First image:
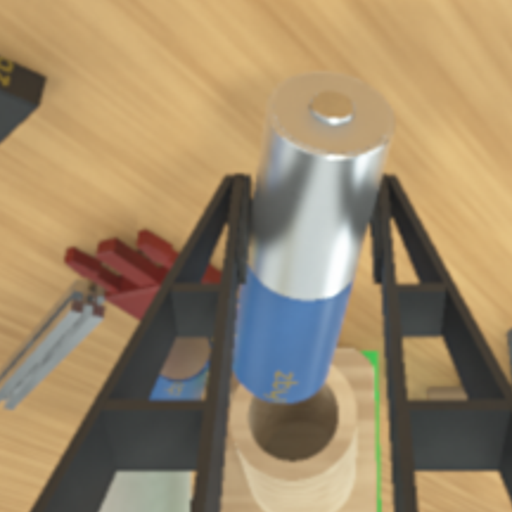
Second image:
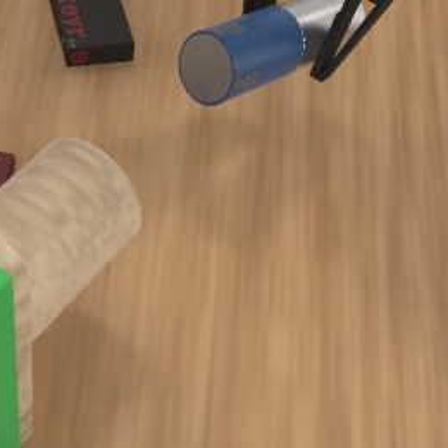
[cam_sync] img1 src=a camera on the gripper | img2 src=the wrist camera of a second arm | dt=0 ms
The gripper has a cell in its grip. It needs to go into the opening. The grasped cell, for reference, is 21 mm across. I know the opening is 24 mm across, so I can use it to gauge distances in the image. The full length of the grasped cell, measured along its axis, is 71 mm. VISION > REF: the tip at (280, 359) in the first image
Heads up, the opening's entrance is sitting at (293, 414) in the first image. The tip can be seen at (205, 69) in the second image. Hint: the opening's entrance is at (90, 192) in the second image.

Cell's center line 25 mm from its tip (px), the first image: (295, 285)
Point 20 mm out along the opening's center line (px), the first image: (289, 388)
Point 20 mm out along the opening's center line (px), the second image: (133, 150)
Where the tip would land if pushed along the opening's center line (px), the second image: (92, 177)
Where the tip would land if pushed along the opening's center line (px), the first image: (293, 435)
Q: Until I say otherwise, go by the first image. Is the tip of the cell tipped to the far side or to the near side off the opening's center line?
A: Near side
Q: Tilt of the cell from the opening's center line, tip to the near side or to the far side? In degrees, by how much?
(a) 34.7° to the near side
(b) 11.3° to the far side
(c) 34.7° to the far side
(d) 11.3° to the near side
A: d
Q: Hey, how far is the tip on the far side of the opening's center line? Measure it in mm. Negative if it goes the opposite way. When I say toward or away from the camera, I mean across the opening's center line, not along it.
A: -5.4
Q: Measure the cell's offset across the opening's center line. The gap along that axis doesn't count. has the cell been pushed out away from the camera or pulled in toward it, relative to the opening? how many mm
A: pulled in toward the camera, 5.4 mm
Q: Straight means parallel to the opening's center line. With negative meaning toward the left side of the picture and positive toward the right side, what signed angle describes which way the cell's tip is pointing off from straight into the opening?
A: -11.8°
